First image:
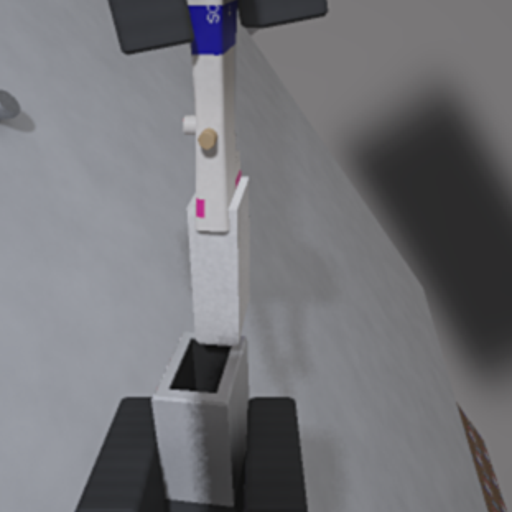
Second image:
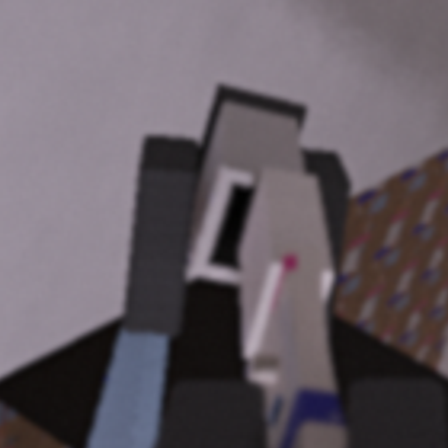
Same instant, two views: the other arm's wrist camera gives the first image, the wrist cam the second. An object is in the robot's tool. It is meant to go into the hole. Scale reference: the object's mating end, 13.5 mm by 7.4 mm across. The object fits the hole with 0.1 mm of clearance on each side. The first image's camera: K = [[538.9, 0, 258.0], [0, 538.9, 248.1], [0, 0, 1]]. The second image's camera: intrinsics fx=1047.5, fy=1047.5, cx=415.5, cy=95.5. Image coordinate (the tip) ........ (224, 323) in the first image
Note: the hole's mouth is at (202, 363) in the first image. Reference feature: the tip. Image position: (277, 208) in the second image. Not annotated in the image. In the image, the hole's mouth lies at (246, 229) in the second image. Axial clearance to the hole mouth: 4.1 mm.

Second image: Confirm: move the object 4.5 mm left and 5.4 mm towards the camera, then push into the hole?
No. That move goes the wrong way. Roll the object 2° clockwise, as seen from its rear end. Shift the object 4.5 mm left and 5.4 mm away from the camera. Then push it straight in.
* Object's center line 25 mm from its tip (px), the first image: (220, 194)
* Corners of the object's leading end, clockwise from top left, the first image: (212, 303), (246, 306), (237, 346), (199, 343)
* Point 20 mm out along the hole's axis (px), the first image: (194, 261)
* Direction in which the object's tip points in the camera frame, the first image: [0.00, 0.88, 0.47]
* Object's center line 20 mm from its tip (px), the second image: (285, 289)
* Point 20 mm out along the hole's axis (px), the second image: (247, 306)
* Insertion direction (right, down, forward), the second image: [-0.15, -0.37, 0.91]
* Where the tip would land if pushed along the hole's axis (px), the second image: (276, 195)
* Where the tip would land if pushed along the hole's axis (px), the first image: (225, 342)

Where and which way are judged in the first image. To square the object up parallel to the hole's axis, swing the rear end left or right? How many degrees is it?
1° left
